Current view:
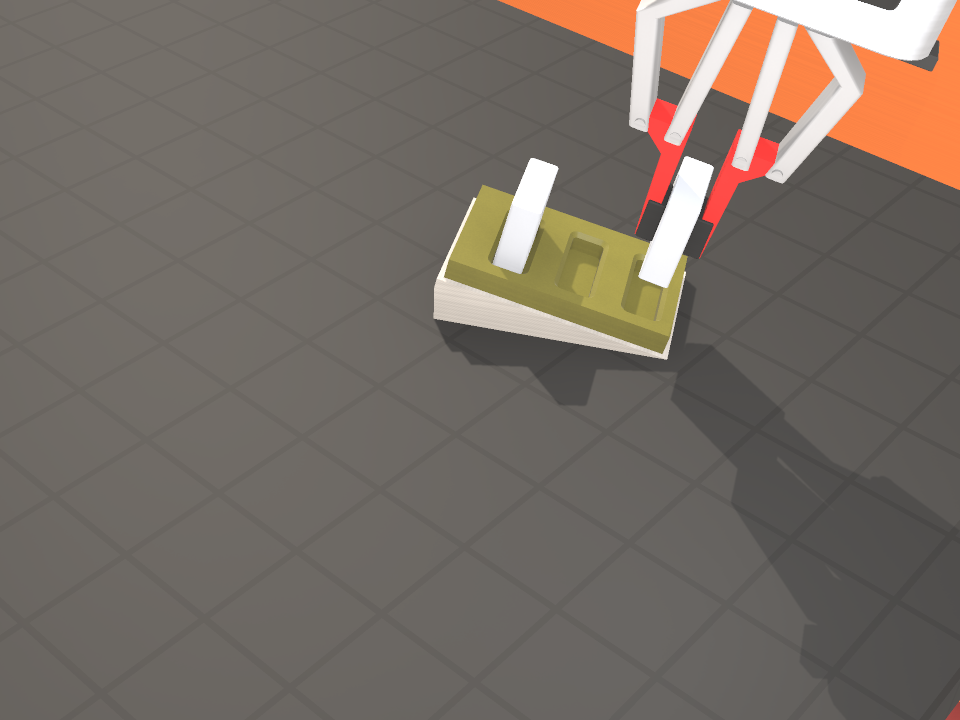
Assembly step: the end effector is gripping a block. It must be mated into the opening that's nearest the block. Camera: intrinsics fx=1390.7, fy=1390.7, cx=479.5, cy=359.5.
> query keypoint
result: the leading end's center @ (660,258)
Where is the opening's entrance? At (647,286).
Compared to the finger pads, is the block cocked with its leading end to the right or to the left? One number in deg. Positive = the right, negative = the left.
0

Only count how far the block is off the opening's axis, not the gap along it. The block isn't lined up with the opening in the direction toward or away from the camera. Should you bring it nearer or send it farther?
Farther

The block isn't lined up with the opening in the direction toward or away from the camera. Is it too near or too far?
Too near

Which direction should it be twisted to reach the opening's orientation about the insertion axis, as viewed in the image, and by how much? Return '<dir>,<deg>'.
counterclockwise,3

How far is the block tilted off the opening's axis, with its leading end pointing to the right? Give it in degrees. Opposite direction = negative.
0

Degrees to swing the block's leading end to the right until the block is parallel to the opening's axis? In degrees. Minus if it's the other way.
0

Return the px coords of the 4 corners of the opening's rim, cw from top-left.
(638,255), (669,266), (656,319), (624,307)

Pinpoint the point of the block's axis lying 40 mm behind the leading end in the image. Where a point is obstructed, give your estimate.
(692,184)

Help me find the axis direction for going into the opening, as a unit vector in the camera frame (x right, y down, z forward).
[-0.24, 0.72, 0.65]

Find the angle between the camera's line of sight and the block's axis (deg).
56 deg

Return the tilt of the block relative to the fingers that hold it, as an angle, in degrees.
0 deg

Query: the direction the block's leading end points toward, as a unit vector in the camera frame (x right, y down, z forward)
[-0.24, 0.72, 0.65]

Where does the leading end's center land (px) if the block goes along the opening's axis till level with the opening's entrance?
(645,294)
